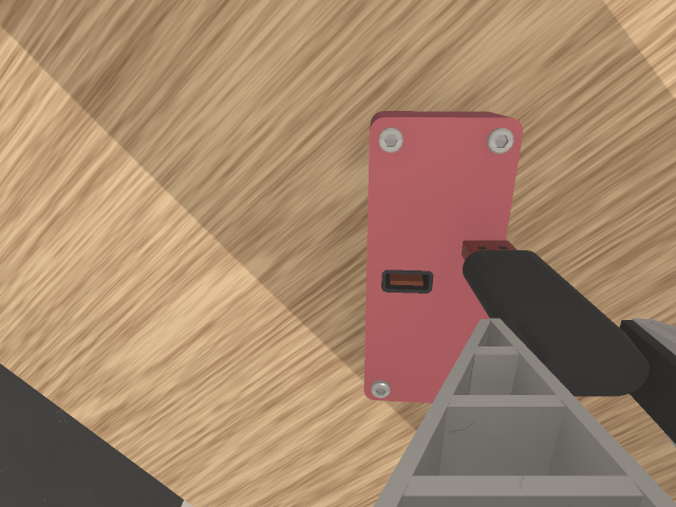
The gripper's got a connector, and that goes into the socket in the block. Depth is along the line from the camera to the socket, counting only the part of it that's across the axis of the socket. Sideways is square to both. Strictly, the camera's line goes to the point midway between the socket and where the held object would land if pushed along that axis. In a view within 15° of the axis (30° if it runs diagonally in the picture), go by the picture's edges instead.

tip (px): [484, 247]
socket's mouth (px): [407, 281]
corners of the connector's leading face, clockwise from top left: [462, 240], [508, 240], [505, 255], [460, 255]
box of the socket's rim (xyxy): [385, 273, 429, 290]
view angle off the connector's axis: 28.9°
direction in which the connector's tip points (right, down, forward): [0.00, -0.38, 0.93]
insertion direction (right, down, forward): [0.07, -0.38, 0.92]
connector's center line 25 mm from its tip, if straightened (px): [513, 292]
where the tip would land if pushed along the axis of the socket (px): [479, 241]

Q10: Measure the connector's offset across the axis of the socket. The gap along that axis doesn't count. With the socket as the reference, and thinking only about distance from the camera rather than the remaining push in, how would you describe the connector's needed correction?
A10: Further from the camera

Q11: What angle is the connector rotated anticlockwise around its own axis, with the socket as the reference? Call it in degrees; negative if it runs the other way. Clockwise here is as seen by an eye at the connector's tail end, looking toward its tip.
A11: -0.2

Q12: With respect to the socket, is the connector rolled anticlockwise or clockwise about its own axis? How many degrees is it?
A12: 0.2° clockwise

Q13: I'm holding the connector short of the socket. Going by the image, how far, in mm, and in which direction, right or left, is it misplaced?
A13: 23.0 mm, right

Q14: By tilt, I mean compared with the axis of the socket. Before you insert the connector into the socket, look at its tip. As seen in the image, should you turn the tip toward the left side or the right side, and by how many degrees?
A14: The right side, 4.0 degrees

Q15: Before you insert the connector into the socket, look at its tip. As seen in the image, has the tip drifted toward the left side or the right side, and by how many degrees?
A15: The left side, 4.0 degrees
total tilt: 4.2°
